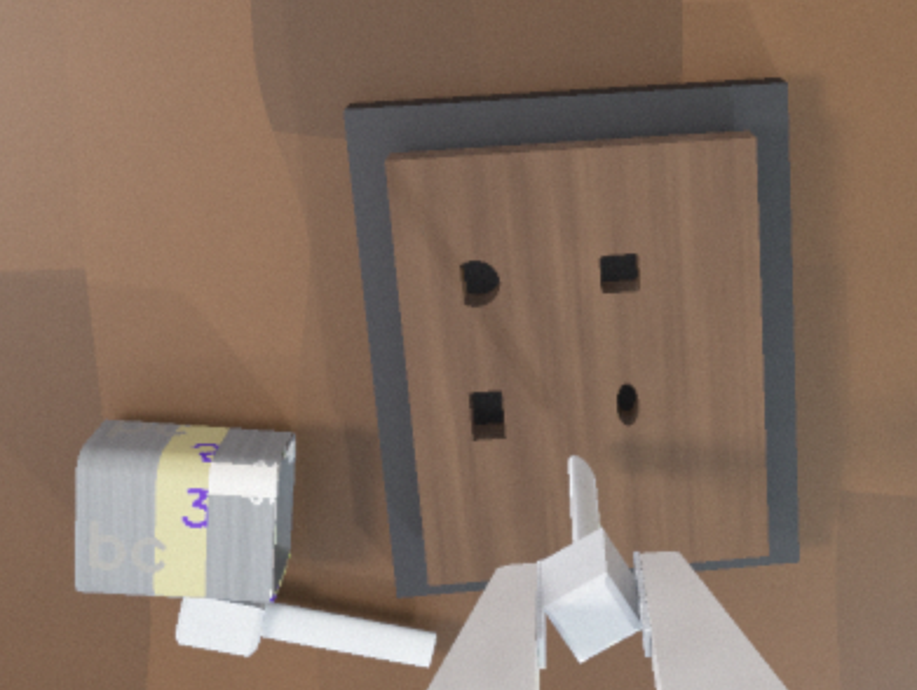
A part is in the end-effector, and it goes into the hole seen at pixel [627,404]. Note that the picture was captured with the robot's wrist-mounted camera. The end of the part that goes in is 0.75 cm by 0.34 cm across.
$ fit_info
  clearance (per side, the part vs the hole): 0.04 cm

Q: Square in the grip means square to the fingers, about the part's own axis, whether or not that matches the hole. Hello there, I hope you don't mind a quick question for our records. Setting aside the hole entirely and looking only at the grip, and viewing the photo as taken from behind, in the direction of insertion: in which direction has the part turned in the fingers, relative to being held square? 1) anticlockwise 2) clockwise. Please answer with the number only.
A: 1

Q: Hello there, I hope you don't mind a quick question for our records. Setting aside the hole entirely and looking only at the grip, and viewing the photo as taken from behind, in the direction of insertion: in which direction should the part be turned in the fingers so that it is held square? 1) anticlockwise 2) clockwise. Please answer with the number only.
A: 2

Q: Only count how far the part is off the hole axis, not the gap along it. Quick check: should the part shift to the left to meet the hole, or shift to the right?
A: It should shift to the right.

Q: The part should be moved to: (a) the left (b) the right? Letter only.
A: b

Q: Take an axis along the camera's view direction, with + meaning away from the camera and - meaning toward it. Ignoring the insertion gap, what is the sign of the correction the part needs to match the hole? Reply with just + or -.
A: -

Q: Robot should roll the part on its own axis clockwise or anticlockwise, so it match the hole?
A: clockwise

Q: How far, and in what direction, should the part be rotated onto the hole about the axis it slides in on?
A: 26.7 degrees clockwise
